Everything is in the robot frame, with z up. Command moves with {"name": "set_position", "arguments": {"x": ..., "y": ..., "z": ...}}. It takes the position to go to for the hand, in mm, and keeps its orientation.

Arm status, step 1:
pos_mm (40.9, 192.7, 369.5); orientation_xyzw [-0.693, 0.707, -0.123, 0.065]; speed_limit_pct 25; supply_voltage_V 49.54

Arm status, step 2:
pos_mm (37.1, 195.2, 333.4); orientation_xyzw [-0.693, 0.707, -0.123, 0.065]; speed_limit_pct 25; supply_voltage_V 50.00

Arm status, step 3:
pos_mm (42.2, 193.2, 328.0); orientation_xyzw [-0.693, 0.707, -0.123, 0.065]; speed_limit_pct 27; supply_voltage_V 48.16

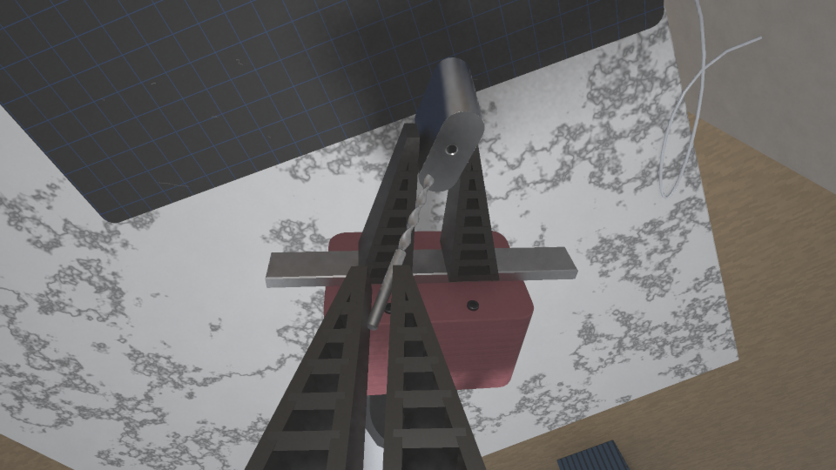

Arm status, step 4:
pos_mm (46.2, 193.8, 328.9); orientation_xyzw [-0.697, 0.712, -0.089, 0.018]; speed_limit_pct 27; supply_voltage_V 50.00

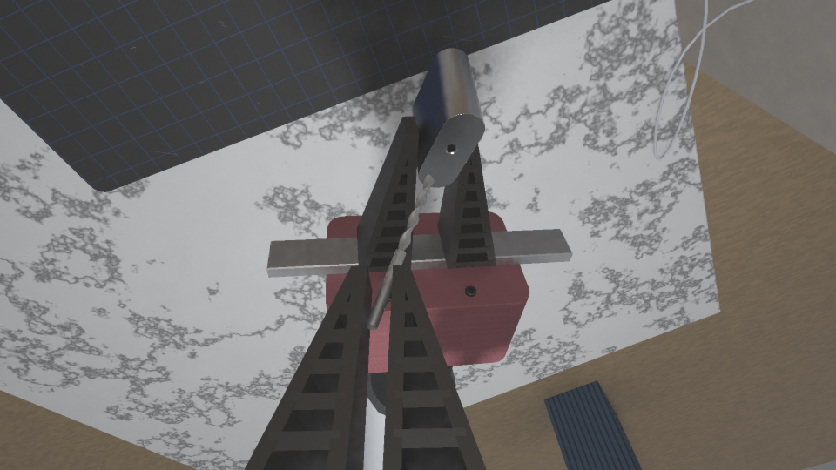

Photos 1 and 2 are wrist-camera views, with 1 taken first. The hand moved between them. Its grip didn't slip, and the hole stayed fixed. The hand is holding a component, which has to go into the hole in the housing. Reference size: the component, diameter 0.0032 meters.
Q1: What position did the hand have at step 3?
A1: (42.2, 193.2, 328.0)
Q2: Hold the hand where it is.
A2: {"name": "set_position", "arguments": {"x": 46.2, "y": 193.8, "z": 328.9}}
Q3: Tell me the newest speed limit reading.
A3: 27%
